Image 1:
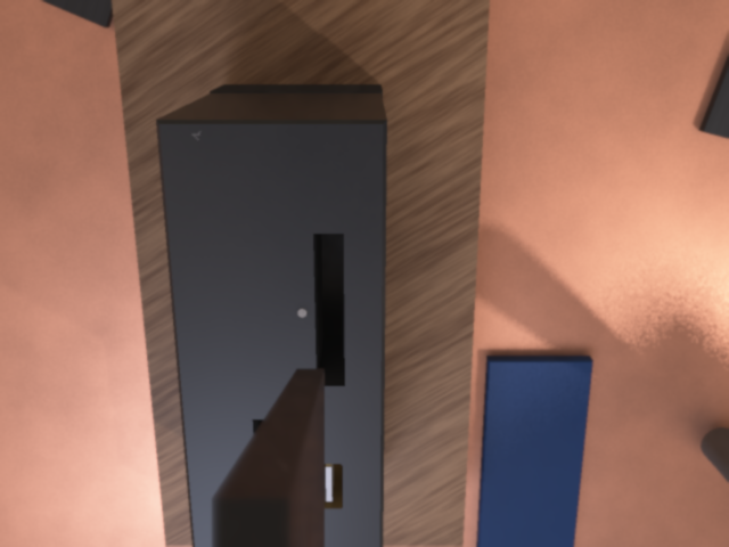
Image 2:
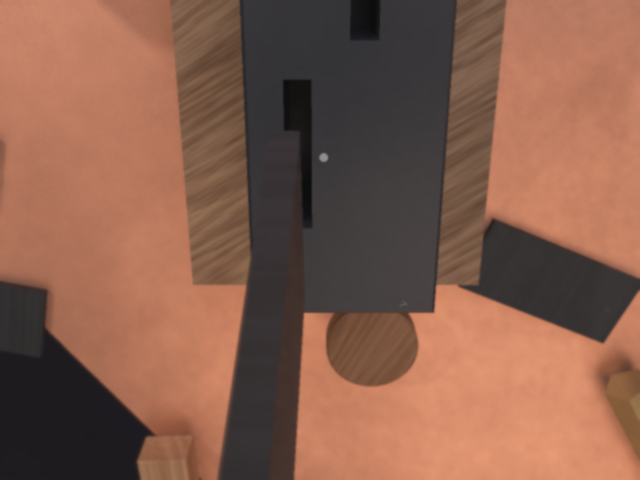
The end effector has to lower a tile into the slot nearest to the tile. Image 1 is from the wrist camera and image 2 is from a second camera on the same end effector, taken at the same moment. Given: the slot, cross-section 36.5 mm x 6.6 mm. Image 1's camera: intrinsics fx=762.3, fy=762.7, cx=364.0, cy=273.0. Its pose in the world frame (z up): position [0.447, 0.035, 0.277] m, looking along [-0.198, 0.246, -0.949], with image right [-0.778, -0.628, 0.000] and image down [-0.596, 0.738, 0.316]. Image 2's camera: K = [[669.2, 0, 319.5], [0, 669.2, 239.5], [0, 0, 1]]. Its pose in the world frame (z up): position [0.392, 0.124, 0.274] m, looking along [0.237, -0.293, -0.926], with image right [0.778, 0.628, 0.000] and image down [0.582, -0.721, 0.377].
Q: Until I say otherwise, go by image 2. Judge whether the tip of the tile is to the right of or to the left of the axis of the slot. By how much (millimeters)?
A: 0.4 mm right
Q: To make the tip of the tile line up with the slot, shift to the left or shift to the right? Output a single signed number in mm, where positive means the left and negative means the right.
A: +0.4
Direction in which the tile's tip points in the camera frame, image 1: [-0.03, 0.03, 1.00]
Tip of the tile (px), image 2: x=289, y=223
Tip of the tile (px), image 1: x=310, y=480
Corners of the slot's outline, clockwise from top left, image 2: x=282, y=79, x=311, y=79, x=312, y=228, x=285, y=228
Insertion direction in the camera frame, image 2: [0.00, -0.38, 0.93]
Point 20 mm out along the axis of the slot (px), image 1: x=325, y=349
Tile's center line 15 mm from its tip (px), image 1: x=306, y=507
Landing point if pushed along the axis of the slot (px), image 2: x=299, y=136
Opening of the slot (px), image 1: x=329, y=312
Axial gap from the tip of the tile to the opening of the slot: 57.7 mm
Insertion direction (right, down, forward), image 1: [0.00, -0.32, 0.95]
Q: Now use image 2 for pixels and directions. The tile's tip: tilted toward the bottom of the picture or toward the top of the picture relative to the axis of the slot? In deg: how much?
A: 20° up
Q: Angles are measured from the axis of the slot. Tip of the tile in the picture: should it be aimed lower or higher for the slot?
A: lower
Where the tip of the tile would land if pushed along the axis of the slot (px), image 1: x=328, y=333
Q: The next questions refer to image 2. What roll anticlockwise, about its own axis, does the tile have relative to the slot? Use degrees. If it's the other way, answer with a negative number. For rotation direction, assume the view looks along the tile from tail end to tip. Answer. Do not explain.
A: 0
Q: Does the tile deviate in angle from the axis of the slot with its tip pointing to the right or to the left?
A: Right
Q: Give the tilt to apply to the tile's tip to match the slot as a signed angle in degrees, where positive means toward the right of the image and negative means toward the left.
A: -2°
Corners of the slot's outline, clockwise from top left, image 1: x=313, y=233, x=343, y=233, x=345, y=386, x=316, y=386
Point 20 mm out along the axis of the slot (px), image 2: x=295, y=182
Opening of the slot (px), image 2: x=298, y=157
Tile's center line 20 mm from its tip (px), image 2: x=280, y=321
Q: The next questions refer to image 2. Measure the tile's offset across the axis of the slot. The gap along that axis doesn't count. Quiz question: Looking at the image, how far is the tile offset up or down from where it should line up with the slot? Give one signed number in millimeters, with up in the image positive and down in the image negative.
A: +5.0 mm
